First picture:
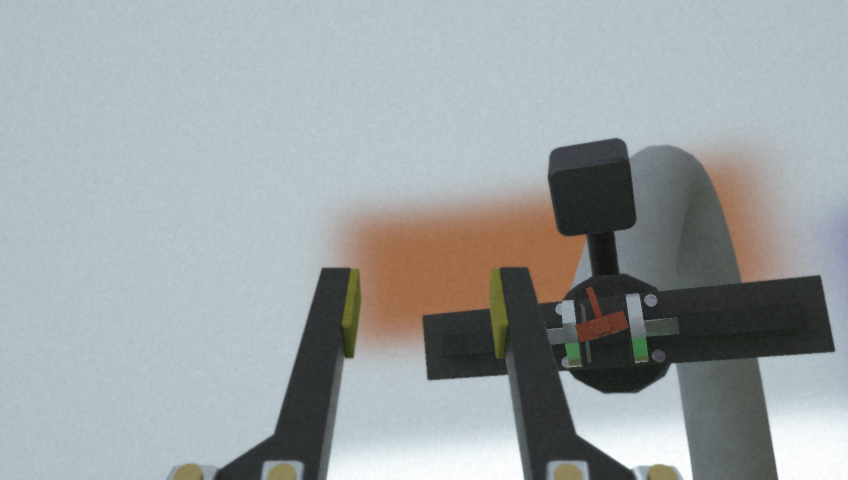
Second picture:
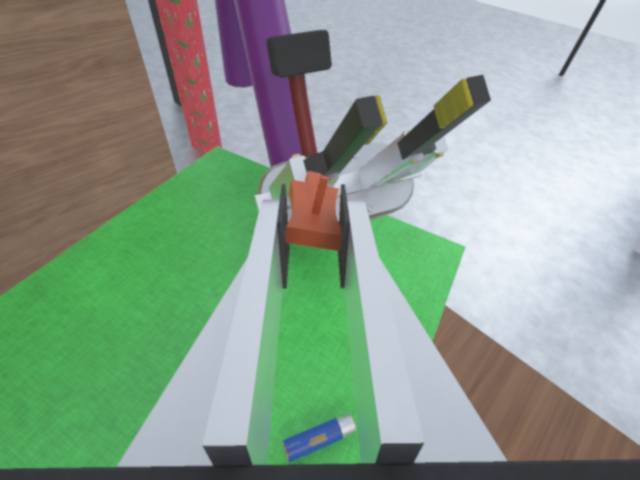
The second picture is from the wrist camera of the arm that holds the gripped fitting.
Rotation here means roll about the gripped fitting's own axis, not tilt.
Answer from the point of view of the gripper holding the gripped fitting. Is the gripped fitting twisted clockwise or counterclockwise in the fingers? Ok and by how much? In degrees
Clockwise, 12°

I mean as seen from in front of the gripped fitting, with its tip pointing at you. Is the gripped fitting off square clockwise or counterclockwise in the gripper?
Counterclockwise

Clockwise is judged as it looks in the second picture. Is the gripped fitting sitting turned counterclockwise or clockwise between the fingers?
Clockwise

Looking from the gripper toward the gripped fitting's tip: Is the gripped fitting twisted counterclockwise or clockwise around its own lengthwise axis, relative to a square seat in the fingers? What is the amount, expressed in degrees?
Clockwise, 12°
